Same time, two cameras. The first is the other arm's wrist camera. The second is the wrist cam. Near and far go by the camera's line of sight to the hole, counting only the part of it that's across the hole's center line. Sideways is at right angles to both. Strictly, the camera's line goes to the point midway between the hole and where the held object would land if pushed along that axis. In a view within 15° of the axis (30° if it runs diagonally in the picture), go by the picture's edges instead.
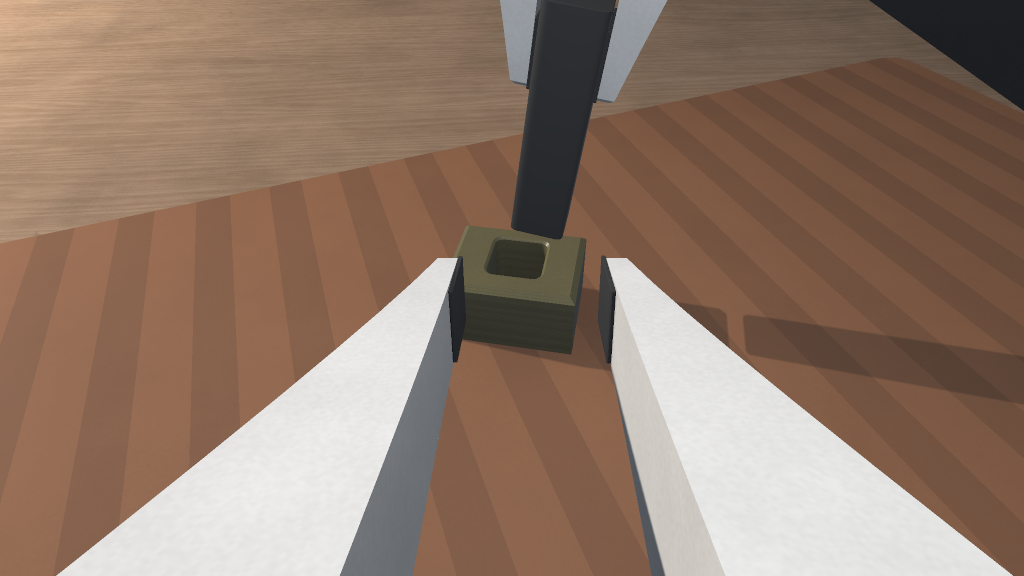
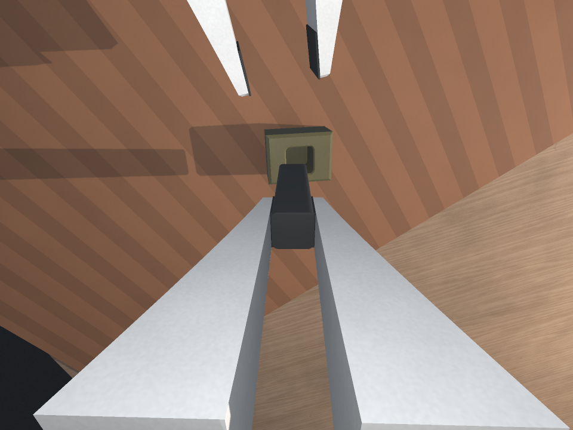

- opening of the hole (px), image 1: (517, 256)
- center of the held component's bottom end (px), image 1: (540, 218)
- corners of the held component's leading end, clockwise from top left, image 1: (520, 198), (569, 209), (561, 240), (509, 228)
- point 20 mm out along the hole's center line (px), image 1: (516, 201)
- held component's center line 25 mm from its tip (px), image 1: (553, 143)
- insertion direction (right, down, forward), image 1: [0.02, 0.72, 0.69]
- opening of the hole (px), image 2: (299, 161)
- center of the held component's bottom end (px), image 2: (292, 177)
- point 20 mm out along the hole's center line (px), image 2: (305, 170)
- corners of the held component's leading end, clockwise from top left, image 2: (279, 164), (306, 163), (306, 189), (279, 189)
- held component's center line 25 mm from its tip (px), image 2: (292, 193)
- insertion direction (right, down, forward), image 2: [-0.10, -0.42, 0.90]
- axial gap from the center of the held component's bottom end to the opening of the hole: 10 mm
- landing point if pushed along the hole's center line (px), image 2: (290, 171)
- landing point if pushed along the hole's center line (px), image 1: (539, 245)

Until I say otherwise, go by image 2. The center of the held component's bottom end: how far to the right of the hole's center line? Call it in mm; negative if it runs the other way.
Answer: -8

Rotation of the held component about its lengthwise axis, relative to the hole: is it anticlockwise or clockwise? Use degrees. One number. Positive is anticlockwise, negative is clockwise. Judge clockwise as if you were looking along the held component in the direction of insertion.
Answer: -1

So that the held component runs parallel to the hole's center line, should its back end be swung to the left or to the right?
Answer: right

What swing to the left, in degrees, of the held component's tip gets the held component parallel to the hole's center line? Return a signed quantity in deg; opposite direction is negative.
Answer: +7

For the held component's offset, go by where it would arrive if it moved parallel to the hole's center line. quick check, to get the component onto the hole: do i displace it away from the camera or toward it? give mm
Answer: toward the camera, 3 mm

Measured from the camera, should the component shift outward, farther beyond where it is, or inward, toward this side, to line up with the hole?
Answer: Inward
